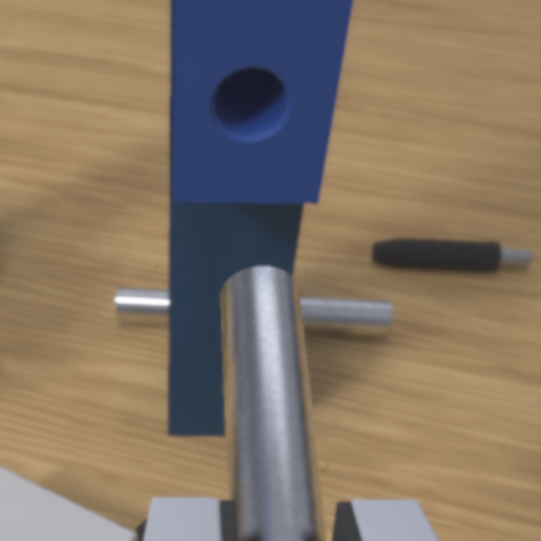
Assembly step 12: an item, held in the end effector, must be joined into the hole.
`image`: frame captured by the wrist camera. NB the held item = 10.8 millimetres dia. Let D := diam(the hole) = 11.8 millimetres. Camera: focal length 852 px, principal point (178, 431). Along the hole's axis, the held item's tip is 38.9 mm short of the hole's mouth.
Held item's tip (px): (259, 295)
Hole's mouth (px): (250, 105)
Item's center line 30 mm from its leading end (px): (273, 480)
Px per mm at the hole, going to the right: 6.3
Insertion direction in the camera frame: [0.00, -0.78, 0.62]
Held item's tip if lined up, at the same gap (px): (265, 266)
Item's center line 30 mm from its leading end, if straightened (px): (274, 473)
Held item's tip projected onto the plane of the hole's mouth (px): (246, 134)

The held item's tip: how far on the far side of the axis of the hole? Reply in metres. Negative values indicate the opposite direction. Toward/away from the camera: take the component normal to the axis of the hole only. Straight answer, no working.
0.005

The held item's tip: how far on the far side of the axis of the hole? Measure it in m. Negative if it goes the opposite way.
0.005

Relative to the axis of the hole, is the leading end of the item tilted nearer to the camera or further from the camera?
Nearer

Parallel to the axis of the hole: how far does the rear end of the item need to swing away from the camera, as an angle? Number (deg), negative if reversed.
-3

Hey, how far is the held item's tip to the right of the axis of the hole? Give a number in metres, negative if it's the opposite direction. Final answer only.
-0.001

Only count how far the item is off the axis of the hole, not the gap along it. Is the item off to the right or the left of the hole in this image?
The left
